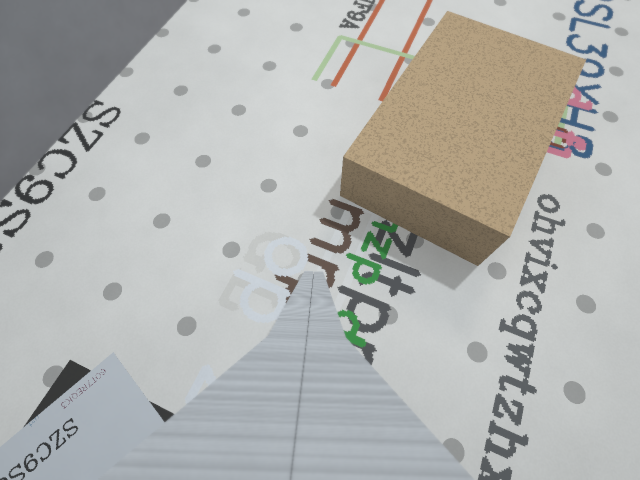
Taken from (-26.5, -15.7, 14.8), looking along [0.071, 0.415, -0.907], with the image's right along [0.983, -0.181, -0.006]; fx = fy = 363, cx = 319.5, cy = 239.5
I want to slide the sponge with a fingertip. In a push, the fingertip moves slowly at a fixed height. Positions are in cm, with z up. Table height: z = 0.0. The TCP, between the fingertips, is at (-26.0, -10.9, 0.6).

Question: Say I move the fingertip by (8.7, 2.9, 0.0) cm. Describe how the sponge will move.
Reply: It slides, and turns counterclockwise by about 25° (seen from above).

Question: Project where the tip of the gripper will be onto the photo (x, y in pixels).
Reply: (489, 187)

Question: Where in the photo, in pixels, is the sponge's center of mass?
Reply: (461, 128)
